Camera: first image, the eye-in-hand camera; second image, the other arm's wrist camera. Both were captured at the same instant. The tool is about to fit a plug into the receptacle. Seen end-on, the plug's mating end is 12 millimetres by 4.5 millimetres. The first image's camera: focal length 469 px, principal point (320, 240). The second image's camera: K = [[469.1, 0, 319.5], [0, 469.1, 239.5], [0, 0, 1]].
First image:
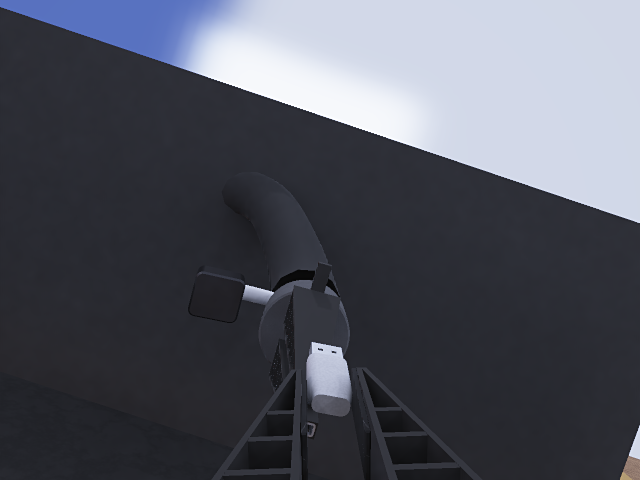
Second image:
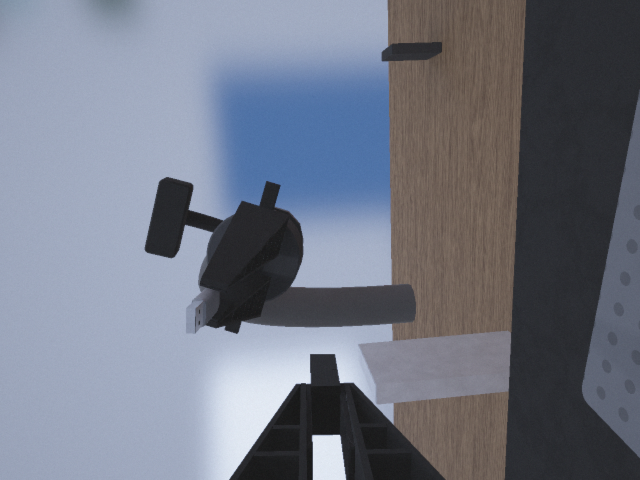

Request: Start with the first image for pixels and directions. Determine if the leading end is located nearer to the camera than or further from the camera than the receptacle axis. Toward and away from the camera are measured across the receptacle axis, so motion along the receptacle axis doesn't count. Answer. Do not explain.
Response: Nearer
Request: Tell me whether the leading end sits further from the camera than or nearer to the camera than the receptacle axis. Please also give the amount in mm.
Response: 56.3 mm nearer
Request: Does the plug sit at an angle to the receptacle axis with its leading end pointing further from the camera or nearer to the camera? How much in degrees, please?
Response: 4 deg nearer
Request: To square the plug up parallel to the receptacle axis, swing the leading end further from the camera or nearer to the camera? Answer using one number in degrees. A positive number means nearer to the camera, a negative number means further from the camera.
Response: -4
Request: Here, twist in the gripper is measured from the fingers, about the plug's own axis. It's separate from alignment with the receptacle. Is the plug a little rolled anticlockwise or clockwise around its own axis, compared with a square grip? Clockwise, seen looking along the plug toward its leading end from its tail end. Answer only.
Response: Clockwise
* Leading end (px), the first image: (325, 349)
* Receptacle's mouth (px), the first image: (300, 427)
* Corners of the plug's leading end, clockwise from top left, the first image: (311, 341), (341, 347), (339, 358), (308, 352)
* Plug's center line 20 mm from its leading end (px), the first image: (327, 374)
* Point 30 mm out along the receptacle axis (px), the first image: (299, 462)
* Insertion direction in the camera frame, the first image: [-0.03, -0.12, 0.99]
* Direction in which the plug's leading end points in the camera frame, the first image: [-0.03, -0.19, 0.98]
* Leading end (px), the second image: (190, 320)
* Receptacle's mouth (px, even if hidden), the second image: (322, 375)
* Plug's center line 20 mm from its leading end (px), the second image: (203, 308)
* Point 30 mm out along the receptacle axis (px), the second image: (319, 343)
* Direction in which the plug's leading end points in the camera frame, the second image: [-0.03, 0.14, -0.99]
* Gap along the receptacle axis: 46.0 mm
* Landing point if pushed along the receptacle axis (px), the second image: (159, 364)
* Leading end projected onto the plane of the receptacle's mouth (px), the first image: (321, 316)
